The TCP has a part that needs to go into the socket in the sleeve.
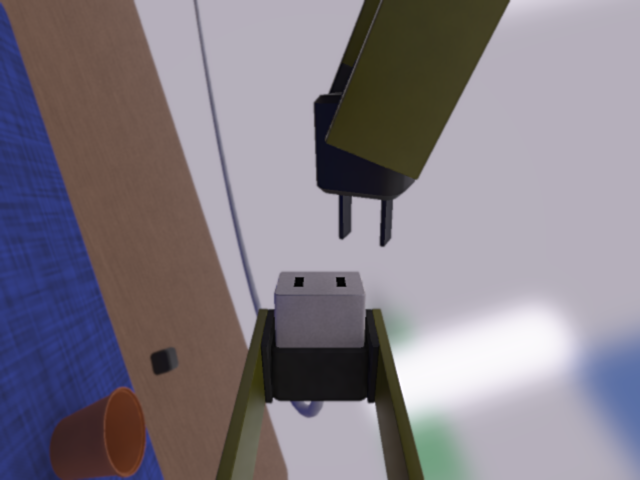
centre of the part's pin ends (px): [364, 239]
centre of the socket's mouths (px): [320, 281]
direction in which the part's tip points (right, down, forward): [0.03, 0.91, 0.41]
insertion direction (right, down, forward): [0.00, 0.96, 0.29]
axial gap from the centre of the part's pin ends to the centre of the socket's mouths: 12.8 mm
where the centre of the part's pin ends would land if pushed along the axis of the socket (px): [363, 279]

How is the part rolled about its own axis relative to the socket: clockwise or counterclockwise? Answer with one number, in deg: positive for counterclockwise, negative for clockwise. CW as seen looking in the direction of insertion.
-28

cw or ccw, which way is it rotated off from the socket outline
cw

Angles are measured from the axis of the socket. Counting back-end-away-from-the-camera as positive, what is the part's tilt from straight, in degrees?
-8 degrees

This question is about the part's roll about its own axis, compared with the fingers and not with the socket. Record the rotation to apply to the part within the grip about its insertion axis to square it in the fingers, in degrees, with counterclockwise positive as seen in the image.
+31°

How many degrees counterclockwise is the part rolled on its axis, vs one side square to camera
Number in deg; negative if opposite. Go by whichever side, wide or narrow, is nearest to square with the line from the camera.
-21

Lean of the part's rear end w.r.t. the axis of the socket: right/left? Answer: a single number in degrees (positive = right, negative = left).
-1

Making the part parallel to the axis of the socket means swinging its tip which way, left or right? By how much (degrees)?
left, 1°

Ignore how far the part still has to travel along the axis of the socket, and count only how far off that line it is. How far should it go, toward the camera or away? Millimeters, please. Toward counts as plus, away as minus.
+2.7 mm

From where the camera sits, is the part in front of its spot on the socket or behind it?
behind
